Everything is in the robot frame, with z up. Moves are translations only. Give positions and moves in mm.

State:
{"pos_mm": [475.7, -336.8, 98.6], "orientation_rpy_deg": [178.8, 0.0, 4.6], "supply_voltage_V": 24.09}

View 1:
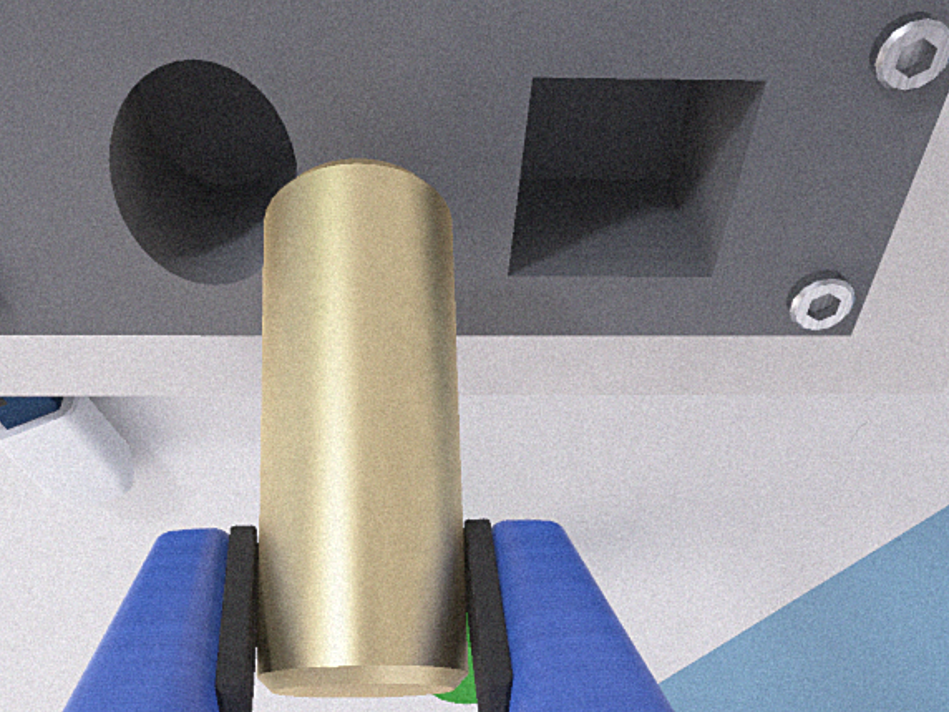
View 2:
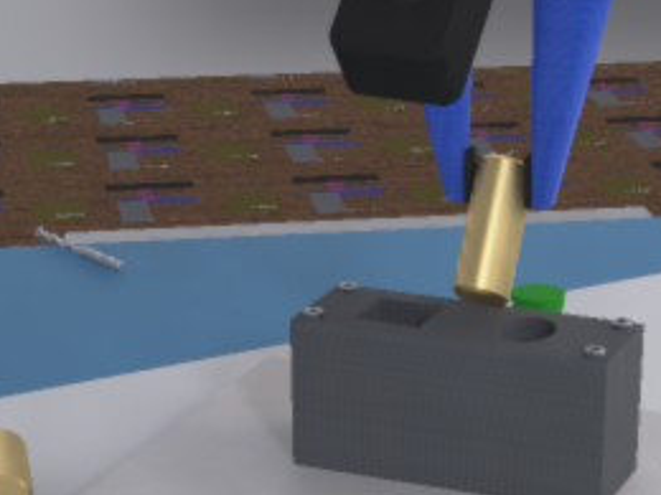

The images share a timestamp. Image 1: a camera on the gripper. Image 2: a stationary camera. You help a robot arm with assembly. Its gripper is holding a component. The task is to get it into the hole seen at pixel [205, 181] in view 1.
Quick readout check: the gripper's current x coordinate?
475.7 mm
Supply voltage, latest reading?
24.09 V
